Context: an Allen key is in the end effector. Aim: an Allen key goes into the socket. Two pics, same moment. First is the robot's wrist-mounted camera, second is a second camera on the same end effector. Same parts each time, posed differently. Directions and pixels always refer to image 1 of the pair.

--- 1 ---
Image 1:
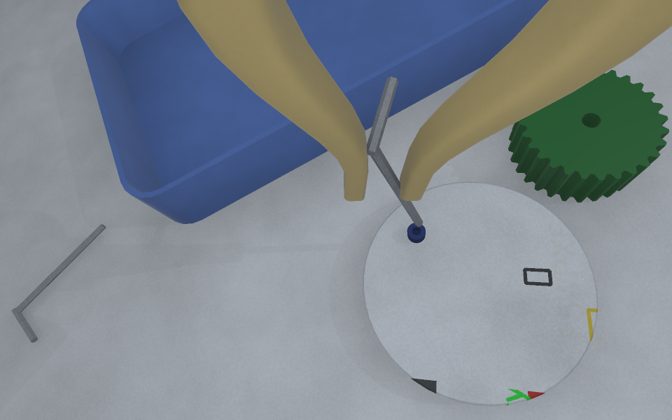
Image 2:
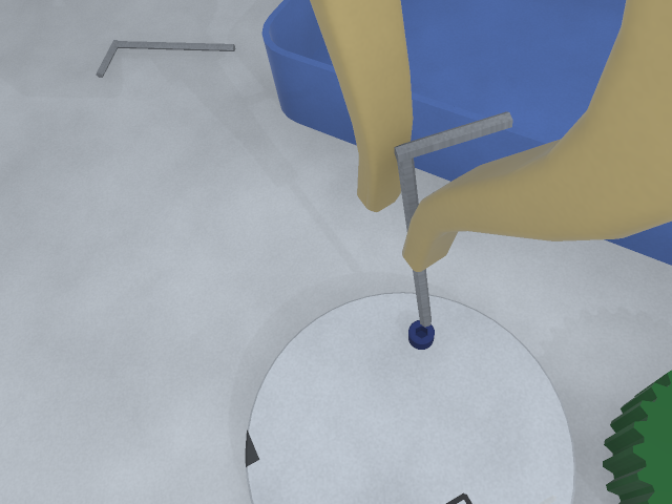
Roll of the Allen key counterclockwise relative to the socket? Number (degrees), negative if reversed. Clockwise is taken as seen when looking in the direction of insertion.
-12
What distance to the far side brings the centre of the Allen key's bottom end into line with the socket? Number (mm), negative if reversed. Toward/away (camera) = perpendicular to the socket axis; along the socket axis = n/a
0

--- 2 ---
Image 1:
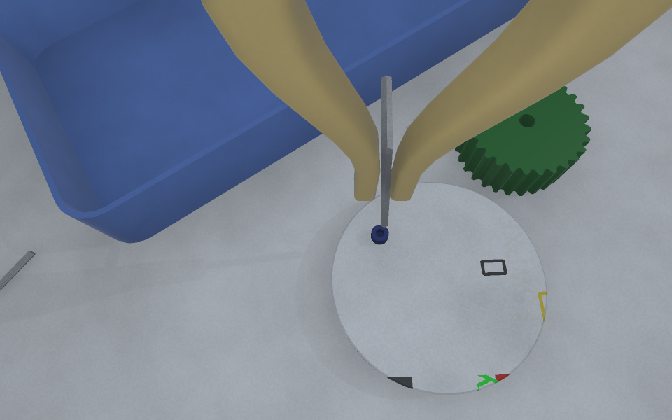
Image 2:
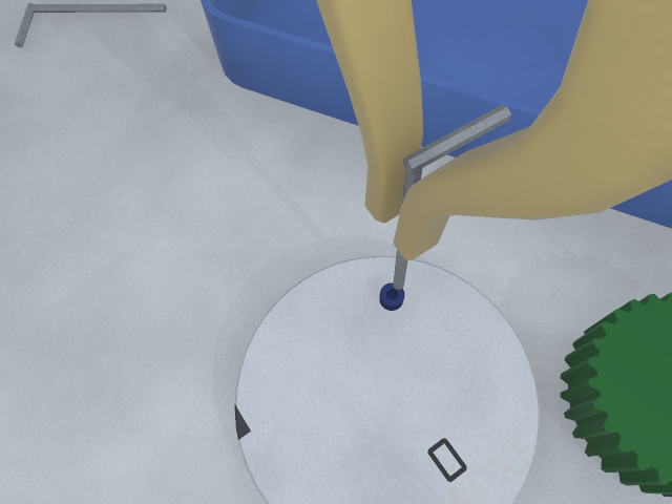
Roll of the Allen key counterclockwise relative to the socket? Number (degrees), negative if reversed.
-4
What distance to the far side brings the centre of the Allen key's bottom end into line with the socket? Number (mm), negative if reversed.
-1

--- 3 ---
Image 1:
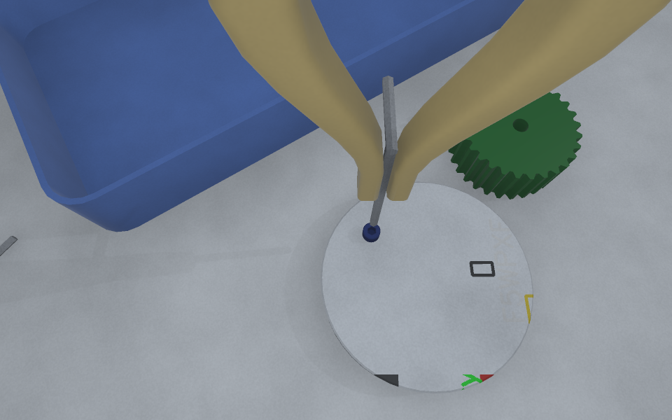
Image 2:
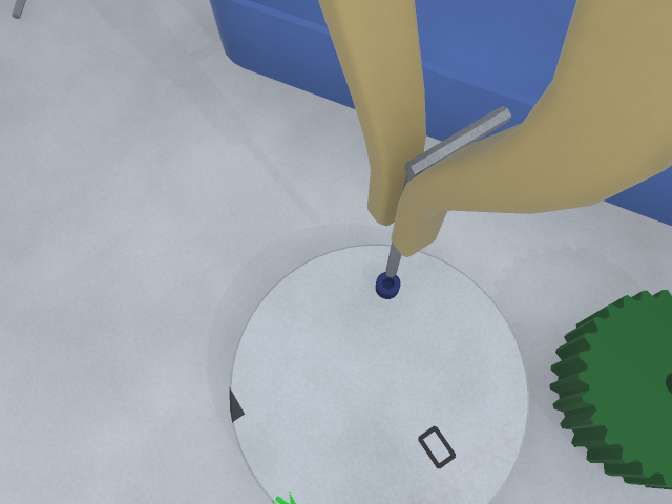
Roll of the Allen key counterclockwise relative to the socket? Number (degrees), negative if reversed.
0
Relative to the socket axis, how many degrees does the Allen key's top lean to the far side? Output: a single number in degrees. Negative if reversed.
0
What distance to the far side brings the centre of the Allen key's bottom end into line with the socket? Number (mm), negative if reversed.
0

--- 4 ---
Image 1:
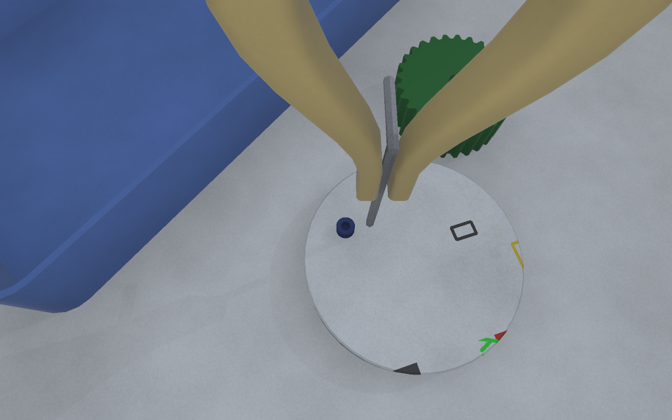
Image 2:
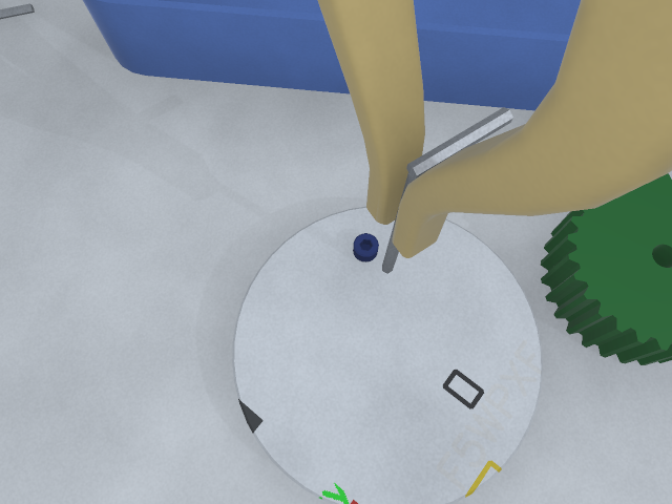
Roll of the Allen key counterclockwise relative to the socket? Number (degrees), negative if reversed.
-18
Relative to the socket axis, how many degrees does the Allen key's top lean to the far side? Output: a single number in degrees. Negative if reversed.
0
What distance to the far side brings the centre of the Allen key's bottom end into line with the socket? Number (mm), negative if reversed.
-2

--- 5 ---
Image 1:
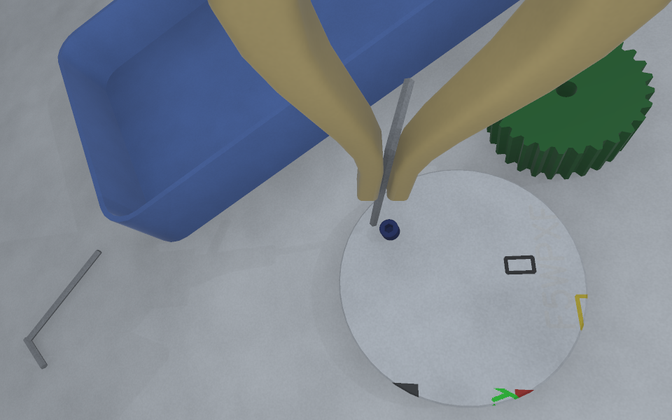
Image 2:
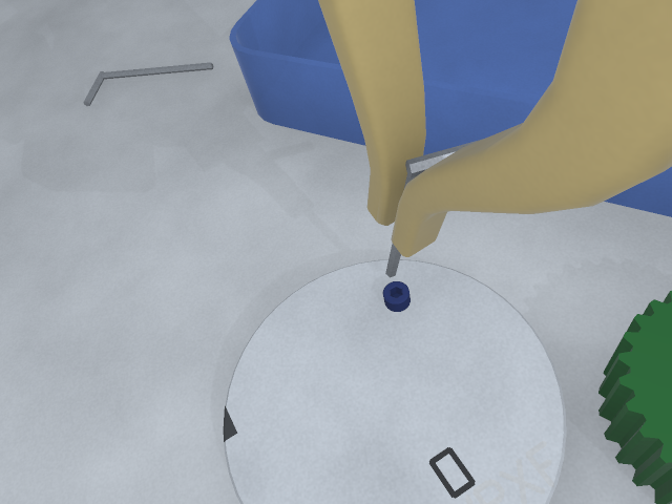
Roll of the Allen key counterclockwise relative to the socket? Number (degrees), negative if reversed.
-14
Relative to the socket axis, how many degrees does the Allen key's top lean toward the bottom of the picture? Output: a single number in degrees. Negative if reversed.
0
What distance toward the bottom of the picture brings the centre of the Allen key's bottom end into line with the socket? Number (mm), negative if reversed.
2

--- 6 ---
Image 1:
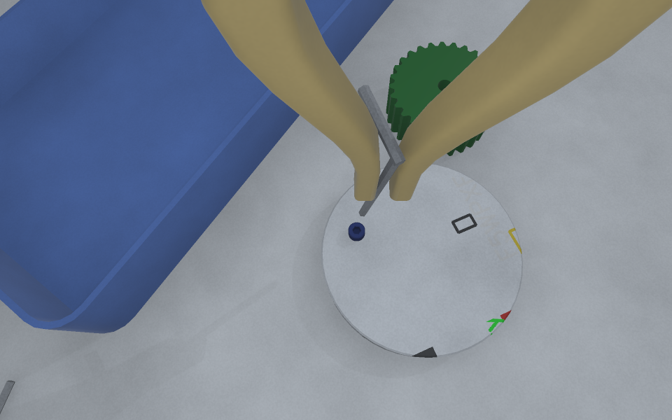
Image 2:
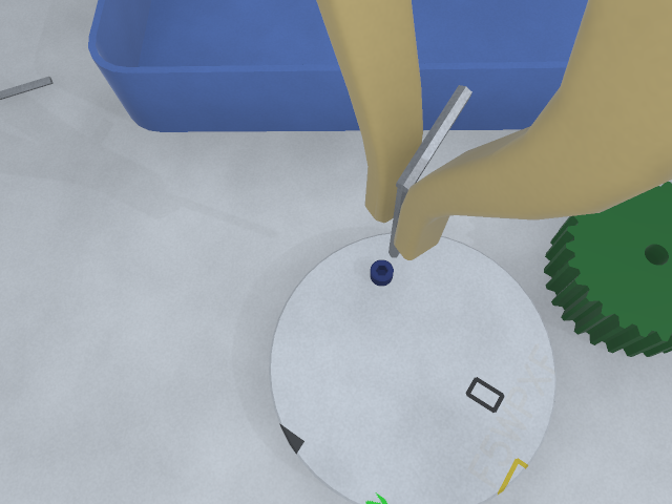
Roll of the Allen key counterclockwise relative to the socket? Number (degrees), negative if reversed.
1
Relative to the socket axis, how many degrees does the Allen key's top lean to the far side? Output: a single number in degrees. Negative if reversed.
-6
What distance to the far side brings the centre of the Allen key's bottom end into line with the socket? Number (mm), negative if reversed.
-2
